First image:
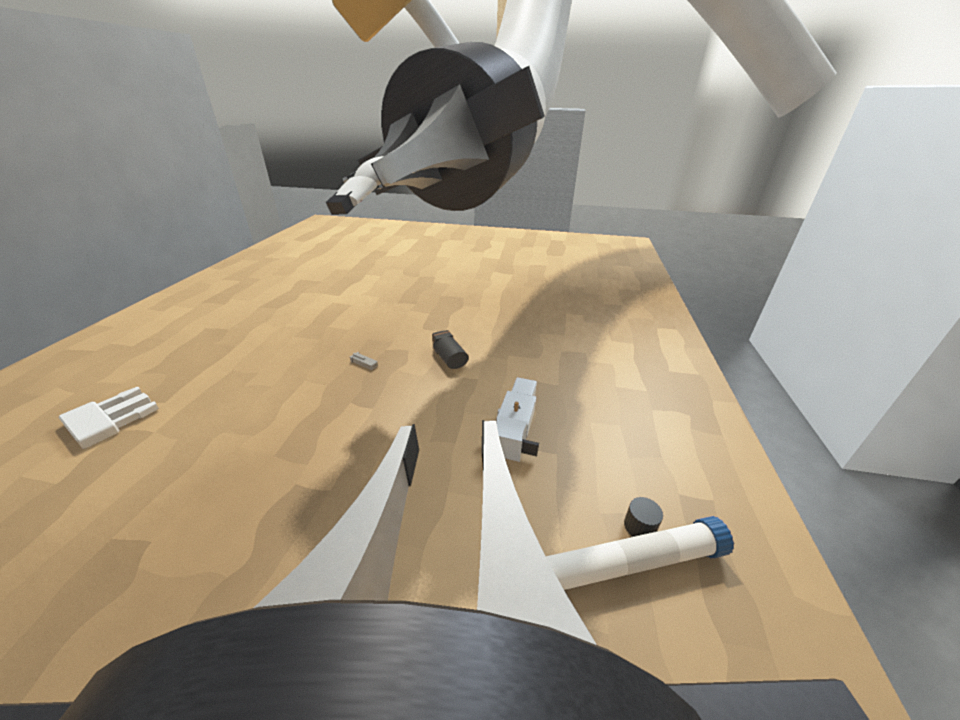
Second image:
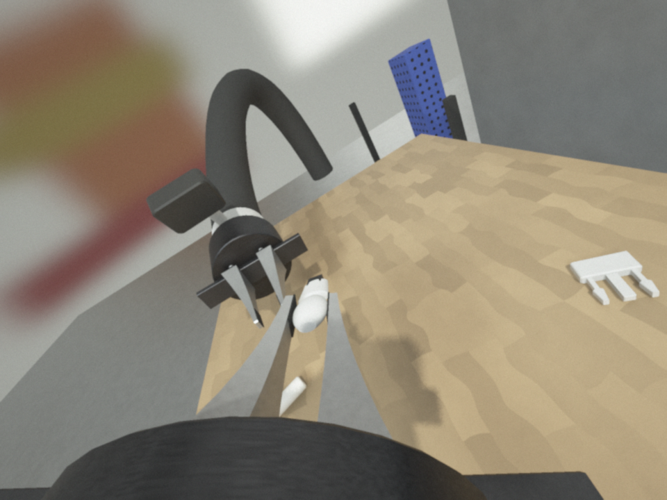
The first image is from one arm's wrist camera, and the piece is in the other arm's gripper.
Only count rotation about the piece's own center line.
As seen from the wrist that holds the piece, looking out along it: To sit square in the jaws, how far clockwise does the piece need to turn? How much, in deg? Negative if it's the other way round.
18
